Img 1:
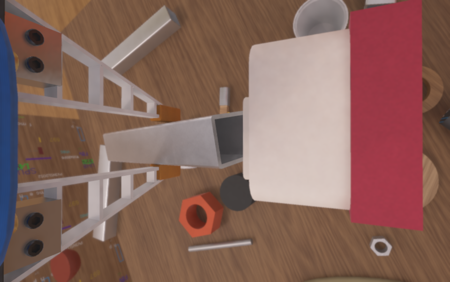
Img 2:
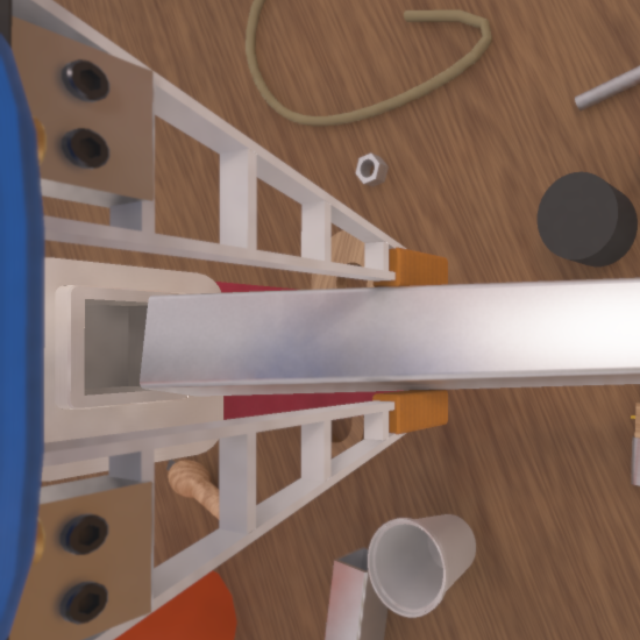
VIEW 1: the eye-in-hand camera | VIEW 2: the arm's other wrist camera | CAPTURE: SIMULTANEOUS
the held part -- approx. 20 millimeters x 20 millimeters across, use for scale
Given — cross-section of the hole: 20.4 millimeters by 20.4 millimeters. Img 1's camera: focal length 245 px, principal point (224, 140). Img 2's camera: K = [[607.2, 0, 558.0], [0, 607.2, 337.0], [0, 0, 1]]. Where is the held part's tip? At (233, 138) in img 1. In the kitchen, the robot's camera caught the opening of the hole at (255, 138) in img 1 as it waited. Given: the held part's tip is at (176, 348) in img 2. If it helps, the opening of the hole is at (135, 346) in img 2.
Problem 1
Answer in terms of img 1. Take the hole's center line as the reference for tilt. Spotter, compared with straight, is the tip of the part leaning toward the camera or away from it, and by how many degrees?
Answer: Toward the camera, 22°

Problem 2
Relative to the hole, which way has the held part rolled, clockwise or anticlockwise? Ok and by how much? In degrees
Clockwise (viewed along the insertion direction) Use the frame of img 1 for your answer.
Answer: Clockwise, 10 deg

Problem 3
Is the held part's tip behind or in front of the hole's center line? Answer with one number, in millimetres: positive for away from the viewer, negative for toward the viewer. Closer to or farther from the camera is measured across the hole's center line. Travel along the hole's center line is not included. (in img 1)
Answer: +3

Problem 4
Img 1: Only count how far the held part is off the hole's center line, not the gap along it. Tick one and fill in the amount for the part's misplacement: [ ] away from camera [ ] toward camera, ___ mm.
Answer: Away from camera, 3 mm

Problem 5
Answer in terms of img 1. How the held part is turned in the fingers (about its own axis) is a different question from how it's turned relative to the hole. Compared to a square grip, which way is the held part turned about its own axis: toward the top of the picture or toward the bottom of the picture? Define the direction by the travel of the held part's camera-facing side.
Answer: Down

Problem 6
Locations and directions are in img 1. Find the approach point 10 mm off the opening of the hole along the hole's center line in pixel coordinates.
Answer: (229, 139)

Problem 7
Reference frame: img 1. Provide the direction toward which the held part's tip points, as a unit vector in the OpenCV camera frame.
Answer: [0.69, -0.04, -0.72]

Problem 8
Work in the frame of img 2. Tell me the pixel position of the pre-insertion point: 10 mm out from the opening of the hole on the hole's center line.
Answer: (163, 346)

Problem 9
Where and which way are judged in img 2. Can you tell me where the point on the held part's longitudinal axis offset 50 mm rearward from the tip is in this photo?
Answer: (395, 341)

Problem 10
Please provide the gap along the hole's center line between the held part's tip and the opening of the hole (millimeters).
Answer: 10 mm

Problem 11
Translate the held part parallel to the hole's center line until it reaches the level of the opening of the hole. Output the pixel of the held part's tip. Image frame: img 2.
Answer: (148, 348)

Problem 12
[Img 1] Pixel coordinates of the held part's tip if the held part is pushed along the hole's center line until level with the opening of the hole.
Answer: (257, 137)
